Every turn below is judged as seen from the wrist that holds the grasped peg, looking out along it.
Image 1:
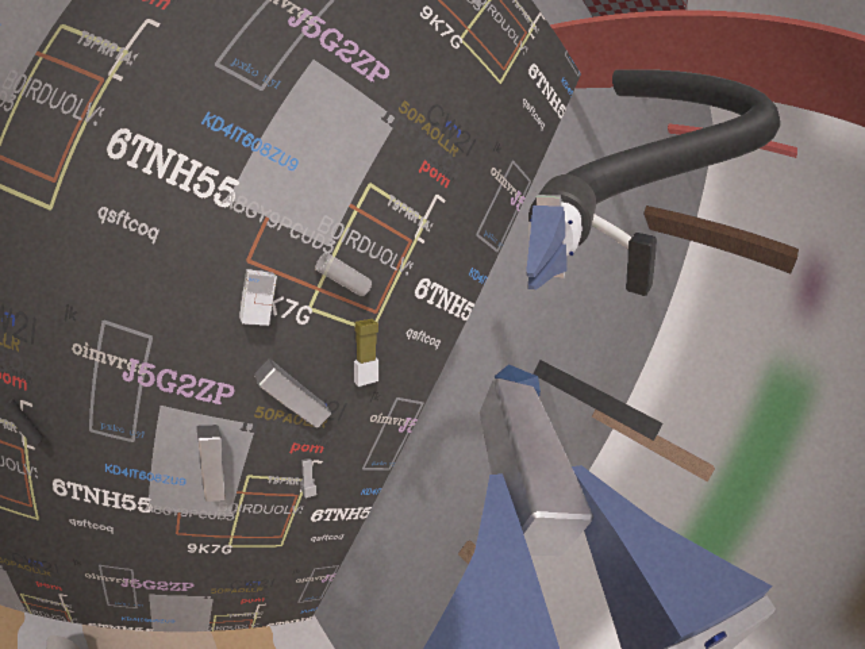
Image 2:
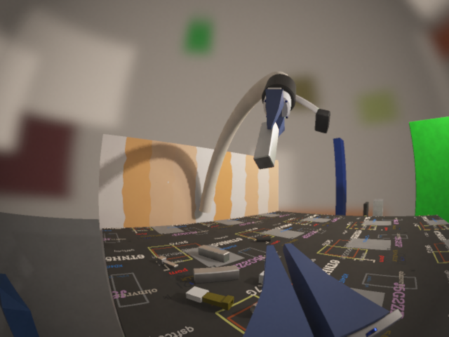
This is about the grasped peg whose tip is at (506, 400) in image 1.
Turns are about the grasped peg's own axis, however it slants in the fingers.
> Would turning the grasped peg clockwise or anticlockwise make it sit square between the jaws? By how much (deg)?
anticlockwise, 17 degrees
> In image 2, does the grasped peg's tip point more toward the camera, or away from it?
toward
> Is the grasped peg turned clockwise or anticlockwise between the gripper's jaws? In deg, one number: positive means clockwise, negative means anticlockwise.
17
